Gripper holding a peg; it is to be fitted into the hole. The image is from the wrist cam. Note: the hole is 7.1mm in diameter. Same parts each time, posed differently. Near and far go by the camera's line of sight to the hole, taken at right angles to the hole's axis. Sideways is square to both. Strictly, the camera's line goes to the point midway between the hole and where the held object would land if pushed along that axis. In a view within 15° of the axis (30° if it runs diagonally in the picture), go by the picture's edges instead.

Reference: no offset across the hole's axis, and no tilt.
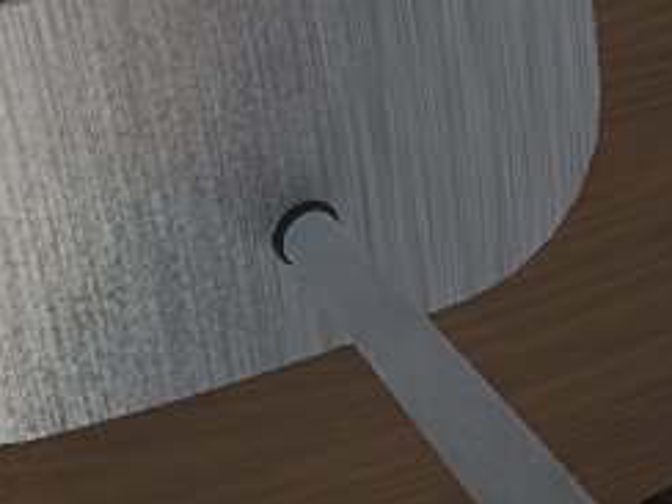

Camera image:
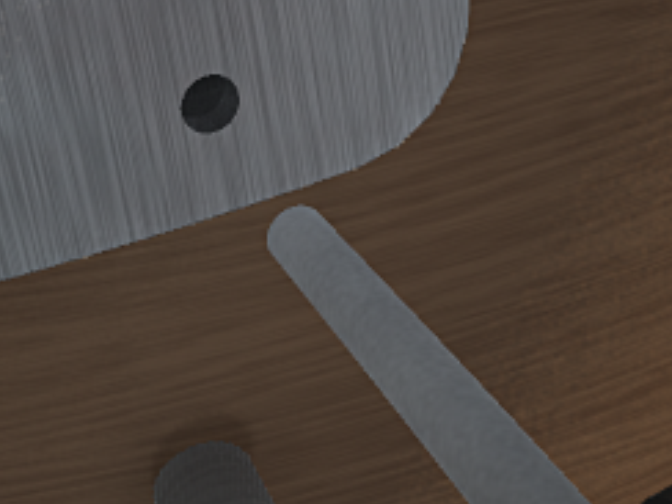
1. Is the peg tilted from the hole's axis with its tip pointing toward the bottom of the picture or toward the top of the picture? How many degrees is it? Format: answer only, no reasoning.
Down, 1°
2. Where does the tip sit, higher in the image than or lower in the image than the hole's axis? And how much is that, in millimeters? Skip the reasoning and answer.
Lower, 4.3 mm
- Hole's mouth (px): [210, 104]

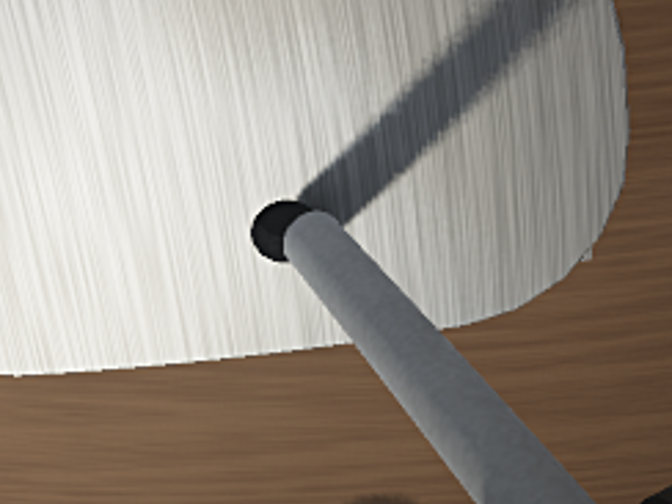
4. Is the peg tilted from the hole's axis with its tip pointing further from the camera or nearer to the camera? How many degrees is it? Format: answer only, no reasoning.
Further, 4°
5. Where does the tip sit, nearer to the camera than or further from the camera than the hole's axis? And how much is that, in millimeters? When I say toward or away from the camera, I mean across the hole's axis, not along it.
Nearer, 0.6 mm
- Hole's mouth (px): [286, 231]

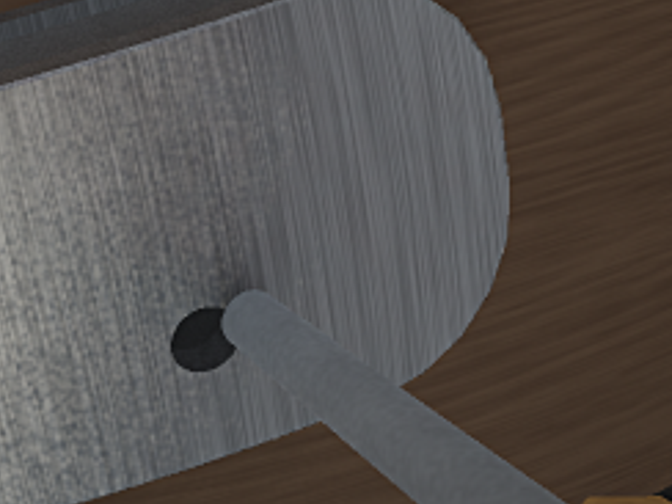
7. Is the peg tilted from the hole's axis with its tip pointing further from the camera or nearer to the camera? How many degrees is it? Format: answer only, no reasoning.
Further, 2°
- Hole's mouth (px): [205, 339]

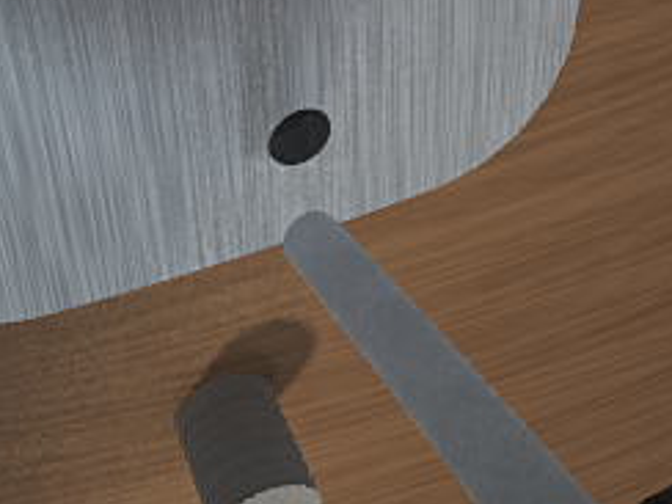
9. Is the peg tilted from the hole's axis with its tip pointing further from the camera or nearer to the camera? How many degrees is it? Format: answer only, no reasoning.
Further, 16°
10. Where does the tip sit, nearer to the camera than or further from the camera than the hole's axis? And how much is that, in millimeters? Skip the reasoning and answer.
Further, 0.8 mm
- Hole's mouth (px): [299, 137]

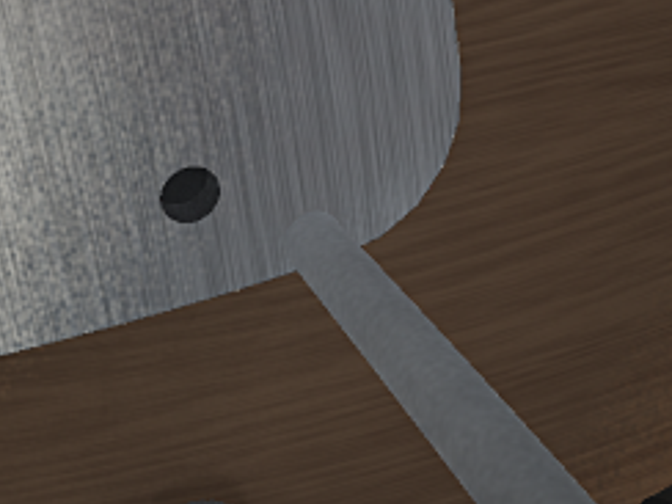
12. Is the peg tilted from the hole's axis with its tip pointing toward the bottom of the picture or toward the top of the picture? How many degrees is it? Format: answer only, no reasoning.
Down, 2°
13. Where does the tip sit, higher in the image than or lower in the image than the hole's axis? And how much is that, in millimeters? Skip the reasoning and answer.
Higher, 4.9 mm
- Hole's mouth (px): [190, 195]

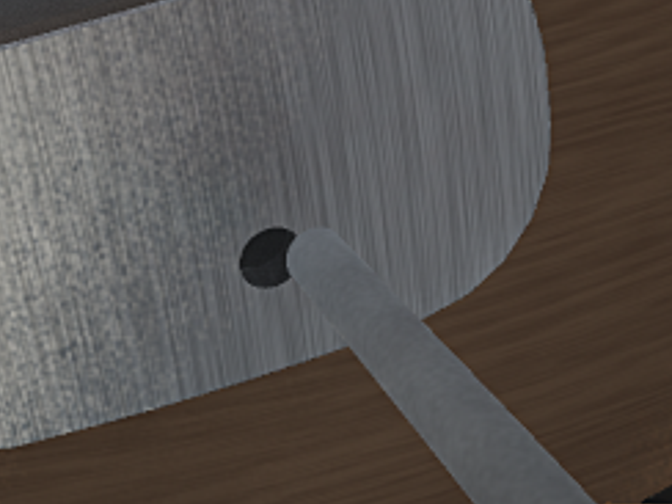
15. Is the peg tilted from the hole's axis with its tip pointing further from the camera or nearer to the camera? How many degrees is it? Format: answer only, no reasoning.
Further, 2°
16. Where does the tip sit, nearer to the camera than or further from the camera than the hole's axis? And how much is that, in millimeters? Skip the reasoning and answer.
Nearer, 3.1 mm
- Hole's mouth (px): [271, 258]

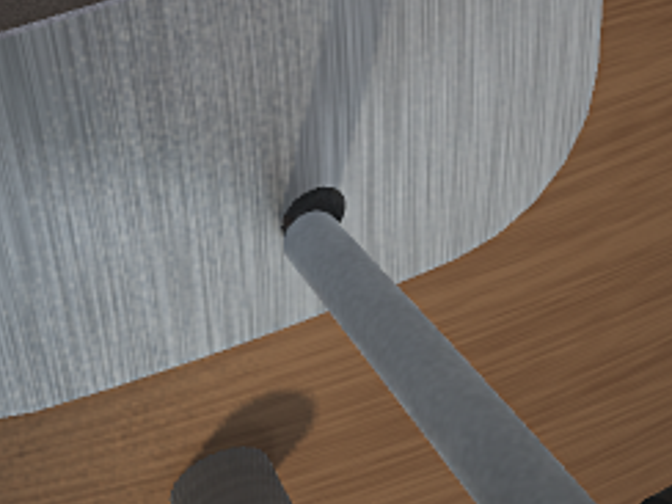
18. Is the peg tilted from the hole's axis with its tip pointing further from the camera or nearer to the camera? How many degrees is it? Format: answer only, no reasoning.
Further, 15°
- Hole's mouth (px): [313, 216]
